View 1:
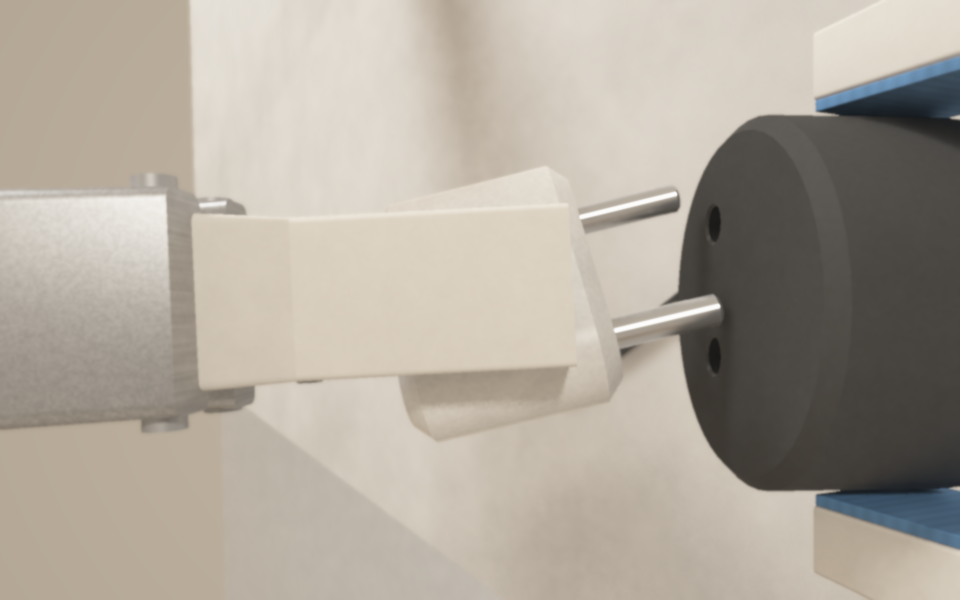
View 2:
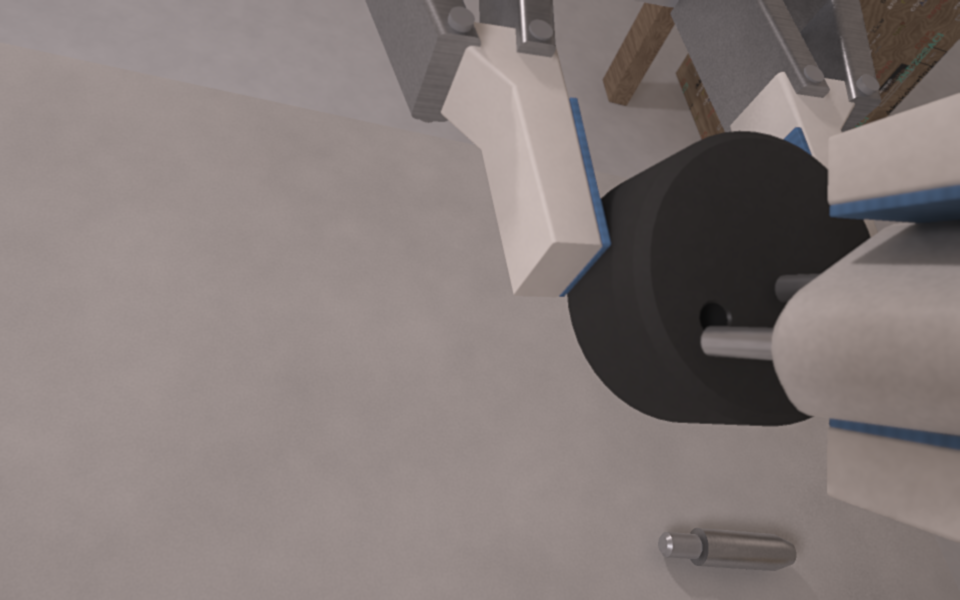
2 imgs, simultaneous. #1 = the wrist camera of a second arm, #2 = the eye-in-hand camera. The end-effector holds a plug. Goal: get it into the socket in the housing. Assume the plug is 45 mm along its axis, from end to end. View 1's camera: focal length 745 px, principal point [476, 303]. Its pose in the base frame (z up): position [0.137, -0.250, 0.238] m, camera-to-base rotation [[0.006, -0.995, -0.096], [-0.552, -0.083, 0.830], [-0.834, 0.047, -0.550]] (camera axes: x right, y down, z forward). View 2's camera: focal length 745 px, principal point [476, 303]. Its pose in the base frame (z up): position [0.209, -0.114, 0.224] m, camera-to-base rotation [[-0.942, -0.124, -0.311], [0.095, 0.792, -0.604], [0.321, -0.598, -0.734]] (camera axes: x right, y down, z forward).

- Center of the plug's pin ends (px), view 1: [697, 250]
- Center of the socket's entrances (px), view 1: [712, 289]
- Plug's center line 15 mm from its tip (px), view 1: [595, 275]
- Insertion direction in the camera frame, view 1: [1.00, 0.00, 0.07]
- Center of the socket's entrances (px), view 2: [765, 320]
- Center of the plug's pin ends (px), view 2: [746, 314]
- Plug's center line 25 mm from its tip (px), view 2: [913, 315]
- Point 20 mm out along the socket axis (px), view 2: [867, 304]
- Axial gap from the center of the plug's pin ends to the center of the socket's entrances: 2.5 mm
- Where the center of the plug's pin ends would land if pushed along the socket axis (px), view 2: [736, 315]
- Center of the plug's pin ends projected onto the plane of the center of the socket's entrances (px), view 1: [714, 250]
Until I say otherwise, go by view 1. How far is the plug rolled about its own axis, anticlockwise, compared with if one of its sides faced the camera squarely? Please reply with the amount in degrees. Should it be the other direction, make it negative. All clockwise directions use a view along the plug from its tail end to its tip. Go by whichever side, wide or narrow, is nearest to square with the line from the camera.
27
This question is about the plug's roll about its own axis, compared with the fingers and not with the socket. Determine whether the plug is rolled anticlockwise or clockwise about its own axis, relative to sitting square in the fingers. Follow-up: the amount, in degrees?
Anticlockwise, 25 degrees
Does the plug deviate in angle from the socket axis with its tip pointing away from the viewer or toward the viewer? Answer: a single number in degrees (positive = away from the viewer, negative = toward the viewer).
-6
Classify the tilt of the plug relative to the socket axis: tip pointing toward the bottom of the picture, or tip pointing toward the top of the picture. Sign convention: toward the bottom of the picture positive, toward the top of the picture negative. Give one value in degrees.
-14
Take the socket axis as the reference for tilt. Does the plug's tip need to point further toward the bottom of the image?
Yes
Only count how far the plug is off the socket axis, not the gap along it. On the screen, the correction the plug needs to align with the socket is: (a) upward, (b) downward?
(b) downward
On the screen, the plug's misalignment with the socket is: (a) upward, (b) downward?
(a) upward
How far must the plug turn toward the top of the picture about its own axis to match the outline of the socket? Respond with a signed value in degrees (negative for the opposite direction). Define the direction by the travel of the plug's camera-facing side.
-27
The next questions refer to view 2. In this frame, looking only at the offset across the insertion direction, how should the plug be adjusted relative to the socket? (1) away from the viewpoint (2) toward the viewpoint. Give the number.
1
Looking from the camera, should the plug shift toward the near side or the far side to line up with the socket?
Far side
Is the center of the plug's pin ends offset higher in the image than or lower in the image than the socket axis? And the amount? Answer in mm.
Higher, 1.4 mm
